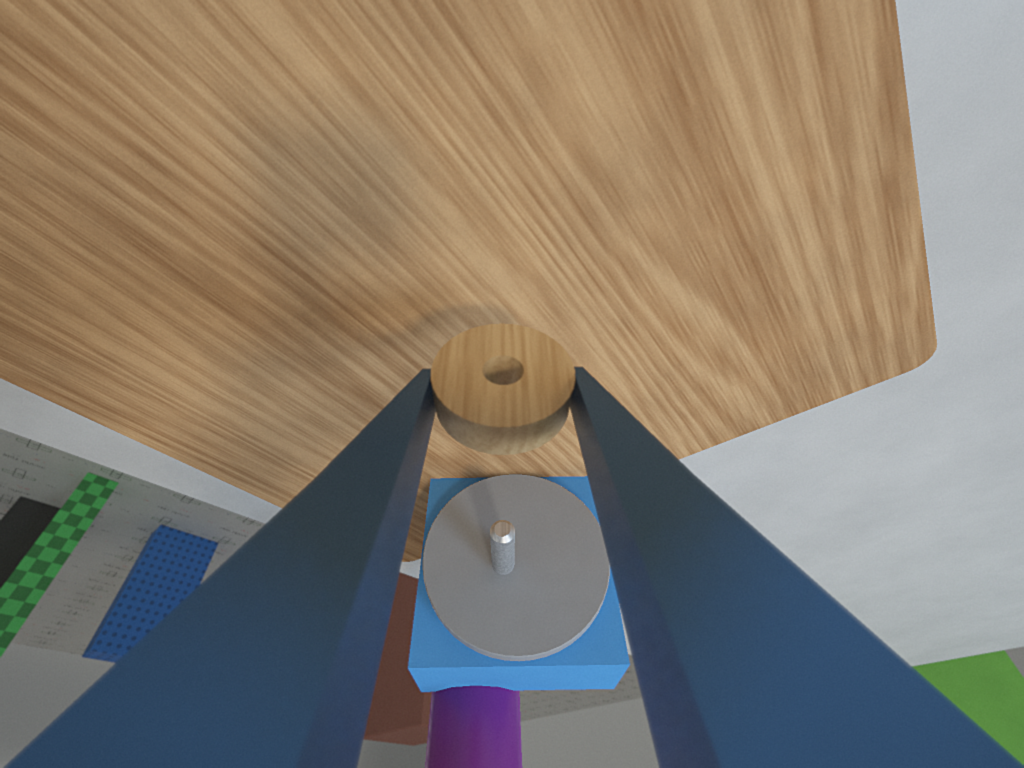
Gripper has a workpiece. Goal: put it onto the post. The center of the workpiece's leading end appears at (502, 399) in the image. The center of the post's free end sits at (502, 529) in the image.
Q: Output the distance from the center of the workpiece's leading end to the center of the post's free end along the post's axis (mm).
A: 86
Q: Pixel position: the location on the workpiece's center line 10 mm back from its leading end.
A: (503, 377)
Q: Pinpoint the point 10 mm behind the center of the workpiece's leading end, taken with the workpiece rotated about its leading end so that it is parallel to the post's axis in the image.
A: (502, 377)
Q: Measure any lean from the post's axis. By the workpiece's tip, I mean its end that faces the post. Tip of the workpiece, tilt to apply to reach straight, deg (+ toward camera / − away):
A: 2.2°
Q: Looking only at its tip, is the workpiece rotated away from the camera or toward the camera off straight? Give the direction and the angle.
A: Away from the camera, 2.2°
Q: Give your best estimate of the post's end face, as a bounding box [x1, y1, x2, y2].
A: [494, 521, 510, 536]
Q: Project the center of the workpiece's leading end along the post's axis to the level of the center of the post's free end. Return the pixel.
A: (504, 528)
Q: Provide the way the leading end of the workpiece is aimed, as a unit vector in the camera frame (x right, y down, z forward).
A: [-0.02, 0.68, 0.73]
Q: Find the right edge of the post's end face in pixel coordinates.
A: (510, 529)
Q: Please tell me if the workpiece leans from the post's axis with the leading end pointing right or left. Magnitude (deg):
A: 1.4° left
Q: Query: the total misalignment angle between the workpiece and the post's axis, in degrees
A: 2.6
